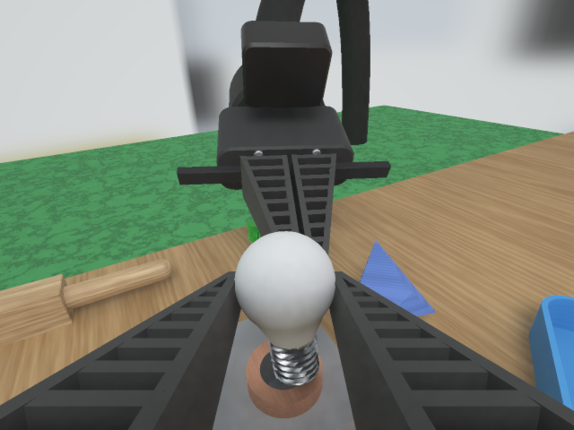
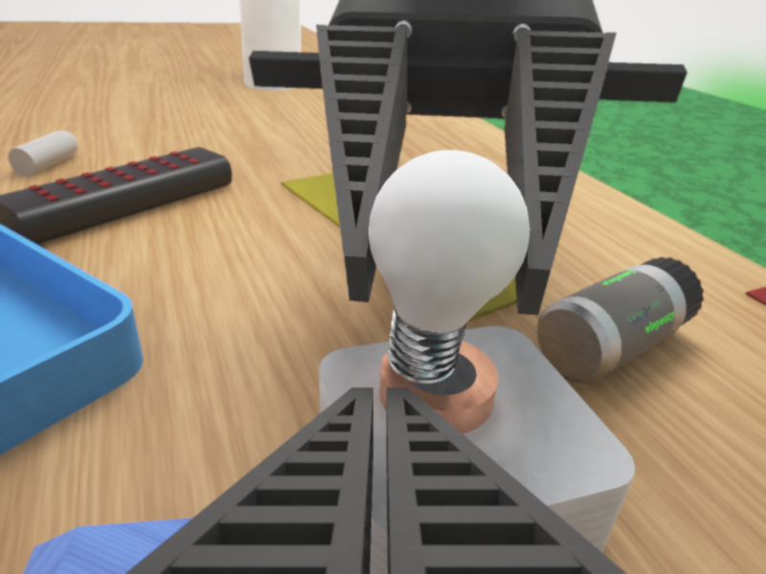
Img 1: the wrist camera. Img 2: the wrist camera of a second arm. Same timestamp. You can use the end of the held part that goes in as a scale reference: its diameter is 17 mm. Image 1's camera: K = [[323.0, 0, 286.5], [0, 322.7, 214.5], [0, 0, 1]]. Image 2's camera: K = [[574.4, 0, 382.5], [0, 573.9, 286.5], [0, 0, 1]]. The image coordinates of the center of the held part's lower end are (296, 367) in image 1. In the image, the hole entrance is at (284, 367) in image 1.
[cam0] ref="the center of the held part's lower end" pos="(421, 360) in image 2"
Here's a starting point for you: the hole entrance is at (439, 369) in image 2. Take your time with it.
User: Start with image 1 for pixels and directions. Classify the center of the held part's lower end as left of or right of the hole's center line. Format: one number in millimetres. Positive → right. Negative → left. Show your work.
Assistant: Bottom at (296, 367), hole at (284, 367)
Gap along the axis ≈ 1.1 mm
Pushed straight in, it lands at (296, 369)
Its miss has a component of 12.3 px right
Scale that way ≈ 2.75 px/mm
Offset = 12.3 / 2.75 = 4.5 mm
Answer: +4.5

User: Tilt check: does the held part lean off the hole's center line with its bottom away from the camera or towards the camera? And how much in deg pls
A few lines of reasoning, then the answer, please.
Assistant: Bottom at (296, 367)
50 mm back along its center line: (280, 243)
If it were straight, that would be at (291, 252)
The difference has a component of 10.1 px away from the camera
At about 1.84 px/mm, that's 10.1 / 1.84 = 5.5 mm
Its upper end leans asin(5.5 / 50) = 6° that way, so its bottom points towards the camera
Answer: 6° towards

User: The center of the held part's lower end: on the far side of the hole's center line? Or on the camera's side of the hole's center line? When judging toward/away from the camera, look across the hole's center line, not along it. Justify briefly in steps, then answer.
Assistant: Image 1: bottom at (296, 367), hole at (284, 367)
Image 2: bottom at (421, 360), hole at (439, 369)
Let g be the gap along the axis, d the offset away from image 1's camera, and s the offset to the right in image 1
s ≈ 4.5 mm
In image 1 it looks -0.6 mm out along the axis: 0.61 g + 0.79 d - 0.02 s = -0.6
In image 2 it looks 1.6 mm out along the axis: 0.78 g - 0.62 d - 0.05 s = 1.6
Solving: g = 1.1 mm, d = -1.5 mm
Answer: camera's side

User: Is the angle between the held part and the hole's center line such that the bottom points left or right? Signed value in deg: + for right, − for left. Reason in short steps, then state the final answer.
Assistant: Bottom at (296, 367)
50 mm back along its center line: (280, 243)
If it were straight, that would be at (291, 252)
The difference has a component of 11.0 px left
At about 3.37 px/mm, that's 11.0 / 3.37 = 3.3 mm
Its upper end leans asin(3.3 / 50) = 4° that way, so its bottom points right
Answer: +4
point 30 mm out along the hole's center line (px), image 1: (279, 304)
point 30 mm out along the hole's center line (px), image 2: (453, 259)
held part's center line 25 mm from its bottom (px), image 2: (438, 277)
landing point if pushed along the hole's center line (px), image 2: (420, 364)
